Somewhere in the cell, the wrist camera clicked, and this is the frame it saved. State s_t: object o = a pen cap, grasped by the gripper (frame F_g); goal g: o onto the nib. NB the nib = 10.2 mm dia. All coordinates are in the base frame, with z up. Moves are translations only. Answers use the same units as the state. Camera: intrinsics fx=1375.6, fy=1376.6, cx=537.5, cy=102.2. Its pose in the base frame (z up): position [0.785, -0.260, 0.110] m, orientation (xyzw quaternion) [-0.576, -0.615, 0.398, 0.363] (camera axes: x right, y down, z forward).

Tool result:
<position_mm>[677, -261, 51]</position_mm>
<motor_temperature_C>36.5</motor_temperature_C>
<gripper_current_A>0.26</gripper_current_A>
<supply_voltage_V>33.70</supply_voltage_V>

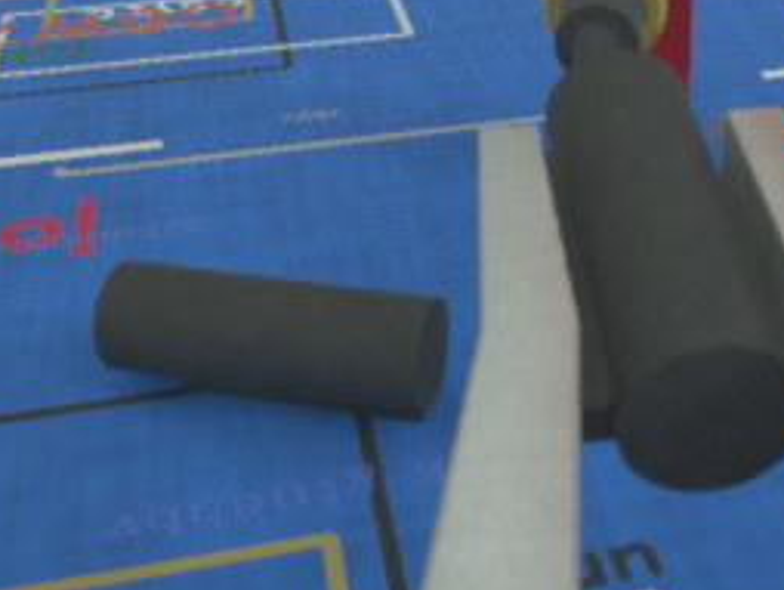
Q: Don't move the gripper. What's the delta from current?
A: [0, 0, 0]
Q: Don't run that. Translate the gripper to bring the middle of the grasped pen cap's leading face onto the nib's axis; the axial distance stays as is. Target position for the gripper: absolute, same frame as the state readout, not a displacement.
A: [677, -264, 52]
